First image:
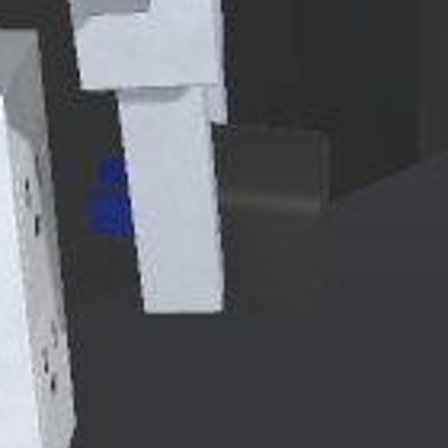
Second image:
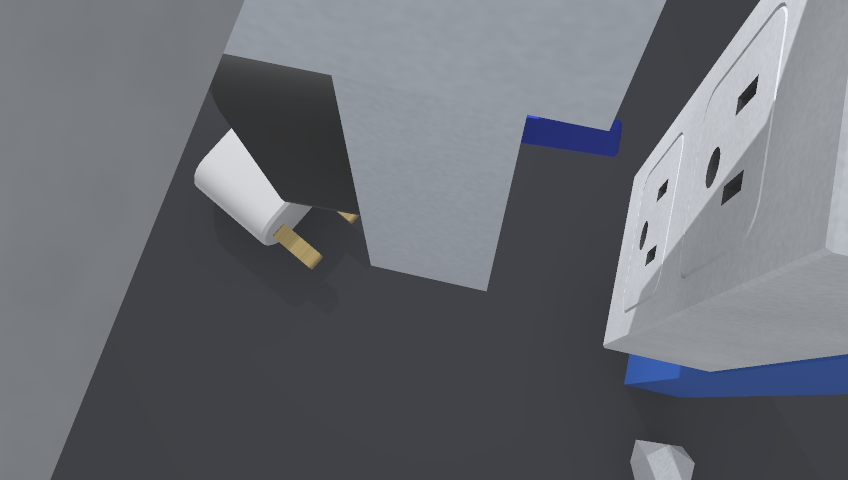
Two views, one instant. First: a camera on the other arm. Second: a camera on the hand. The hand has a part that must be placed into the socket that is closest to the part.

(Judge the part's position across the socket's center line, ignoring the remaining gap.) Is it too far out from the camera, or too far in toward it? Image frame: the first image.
Too far in toward the camera, 2.0 mm.

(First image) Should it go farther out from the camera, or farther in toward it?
Farther out from the camera, 2.0 mm.

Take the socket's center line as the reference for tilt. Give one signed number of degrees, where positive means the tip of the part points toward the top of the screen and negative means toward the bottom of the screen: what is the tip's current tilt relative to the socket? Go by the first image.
6.6

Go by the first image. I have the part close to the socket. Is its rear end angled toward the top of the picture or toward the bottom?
Bottom

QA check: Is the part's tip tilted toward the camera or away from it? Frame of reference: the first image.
The tip is tilted 3.3° toward the camera.

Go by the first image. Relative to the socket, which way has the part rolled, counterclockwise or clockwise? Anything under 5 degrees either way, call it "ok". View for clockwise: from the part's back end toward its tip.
counterclockwise

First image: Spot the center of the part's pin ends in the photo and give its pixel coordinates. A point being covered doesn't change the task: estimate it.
(94, 204)

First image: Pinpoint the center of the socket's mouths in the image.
(35, 202)

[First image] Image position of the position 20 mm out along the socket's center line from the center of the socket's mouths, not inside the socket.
(120, 201)

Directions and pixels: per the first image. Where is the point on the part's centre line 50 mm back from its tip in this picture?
(312, 225)

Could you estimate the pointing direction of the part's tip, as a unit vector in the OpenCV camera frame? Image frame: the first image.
[-0.98, -0.08, 0.18]

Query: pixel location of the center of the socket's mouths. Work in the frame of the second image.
(726, 154)

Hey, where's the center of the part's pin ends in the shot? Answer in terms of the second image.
(623, 119)

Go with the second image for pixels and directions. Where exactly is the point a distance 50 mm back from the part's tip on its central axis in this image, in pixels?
(289, 72)

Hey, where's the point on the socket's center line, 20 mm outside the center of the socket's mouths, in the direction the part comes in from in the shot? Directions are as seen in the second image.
(578, 125)

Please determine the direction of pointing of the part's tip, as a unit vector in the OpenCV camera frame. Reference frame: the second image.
[0.96, 0.18, -0.23]

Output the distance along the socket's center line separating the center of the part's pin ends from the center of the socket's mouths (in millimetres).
14.2 mm

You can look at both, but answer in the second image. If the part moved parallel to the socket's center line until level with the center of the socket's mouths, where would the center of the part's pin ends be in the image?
(729, 139)

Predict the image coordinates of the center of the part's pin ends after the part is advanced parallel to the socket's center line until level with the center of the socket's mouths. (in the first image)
(33, 204)
